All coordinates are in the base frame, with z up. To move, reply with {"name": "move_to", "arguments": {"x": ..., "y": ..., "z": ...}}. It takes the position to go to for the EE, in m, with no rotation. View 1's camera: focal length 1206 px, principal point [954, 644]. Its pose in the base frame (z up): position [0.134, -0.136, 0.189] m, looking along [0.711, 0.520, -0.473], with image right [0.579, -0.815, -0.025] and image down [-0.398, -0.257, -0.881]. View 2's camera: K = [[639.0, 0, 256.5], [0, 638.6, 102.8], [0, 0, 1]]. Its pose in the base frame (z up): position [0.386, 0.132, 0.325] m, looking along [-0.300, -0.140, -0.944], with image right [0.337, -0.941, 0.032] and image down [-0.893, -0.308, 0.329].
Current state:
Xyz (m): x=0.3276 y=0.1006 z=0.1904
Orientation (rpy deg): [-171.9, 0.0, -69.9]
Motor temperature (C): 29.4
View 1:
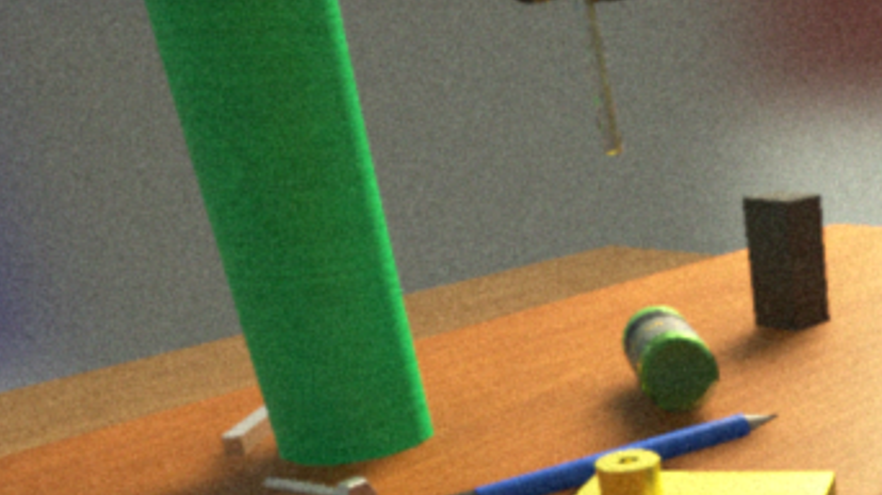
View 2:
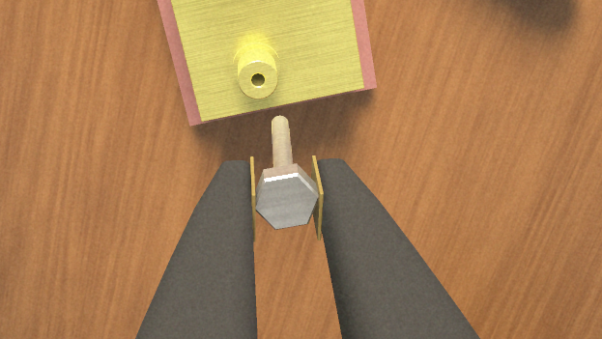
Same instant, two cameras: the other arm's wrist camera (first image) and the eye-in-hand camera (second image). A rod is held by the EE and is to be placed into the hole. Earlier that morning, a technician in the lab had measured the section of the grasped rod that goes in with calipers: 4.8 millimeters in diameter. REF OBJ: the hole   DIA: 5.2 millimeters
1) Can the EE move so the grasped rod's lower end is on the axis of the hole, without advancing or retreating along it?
{"name": "move_to", "arguments": {"x": 0.3175, "y": 0.1008, "z": 0.1904}}

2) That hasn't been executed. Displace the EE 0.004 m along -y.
{"name": "move_to", "arguments": {"x": 0.3276, "y": 0.0966, "z": 0.1904}}
